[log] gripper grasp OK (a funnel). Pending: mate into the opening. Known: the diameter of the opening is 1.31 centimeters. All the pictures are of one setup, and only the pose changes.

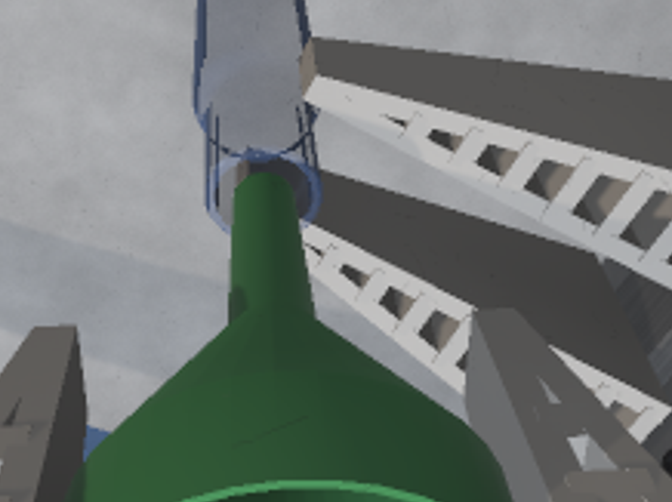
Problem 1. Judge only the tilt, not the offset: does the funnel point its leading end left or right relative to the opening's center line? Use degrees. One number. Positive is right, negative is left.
0
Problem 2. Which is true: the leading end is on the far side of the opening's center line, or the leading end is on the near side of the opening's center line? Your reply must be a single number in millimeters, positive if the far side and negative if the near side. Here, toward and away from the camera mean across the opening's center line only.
0
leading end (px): (263, 197)
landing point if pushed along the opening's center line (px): (263, 197)

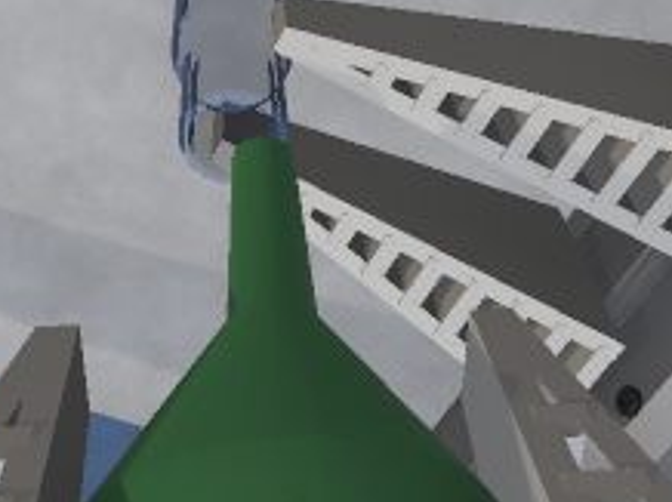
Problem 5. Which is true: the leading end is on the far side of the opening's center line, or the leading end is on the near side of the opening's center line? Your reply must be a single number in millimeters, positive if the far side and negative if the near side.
-4
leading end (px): (263, 159)
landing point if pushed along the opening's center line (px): (259, 115)

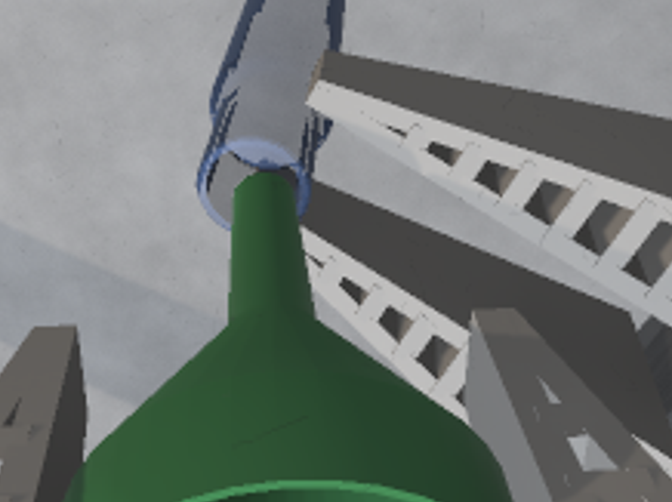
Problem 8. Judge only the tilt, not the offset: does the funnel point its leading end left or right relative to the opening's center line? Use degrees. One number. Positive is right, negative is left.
-10
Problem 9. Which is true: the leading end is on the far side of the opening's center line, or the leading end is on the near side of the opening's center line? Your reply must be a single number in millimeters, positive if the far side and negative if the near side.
-1
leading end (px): (263, 197)
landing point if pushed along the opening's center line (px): (266, 184)
